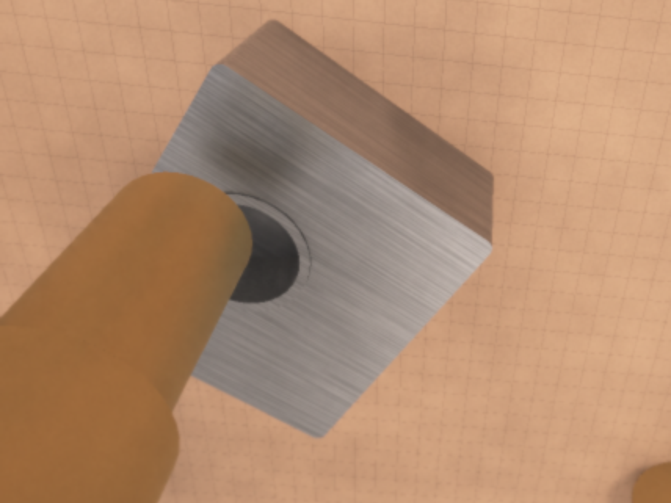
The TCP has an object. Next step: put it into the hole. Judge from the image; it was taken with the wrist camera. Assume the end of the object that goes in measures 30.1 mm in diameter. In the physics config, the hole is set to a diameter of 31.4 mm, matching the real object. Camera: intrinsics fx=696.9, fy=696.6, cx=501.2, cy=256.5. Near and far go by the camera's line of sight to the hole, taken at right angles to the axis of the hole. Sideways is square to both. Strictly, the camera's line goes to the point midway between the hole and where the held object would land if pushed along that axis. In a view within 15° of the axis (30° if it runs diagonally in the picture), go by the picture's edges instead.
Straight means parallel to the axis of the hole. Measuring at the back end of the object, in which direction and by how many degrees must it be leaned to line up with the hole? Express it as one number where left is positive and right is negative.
+2°
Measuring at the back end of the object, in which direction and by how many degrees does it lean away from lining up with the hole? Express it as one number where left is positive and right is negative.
-2°
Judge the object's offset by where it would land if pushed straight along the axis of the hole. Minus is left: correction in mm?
13.9 mm
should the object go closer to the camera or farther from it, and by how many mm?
farther from the camera, 16.2 mm
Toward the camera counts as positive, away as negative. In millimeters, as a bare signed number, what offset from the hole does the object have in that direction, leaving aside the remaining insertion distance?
16.2
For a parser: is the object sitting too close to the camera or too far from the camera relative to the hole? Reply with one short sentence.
It is too close to the camera.
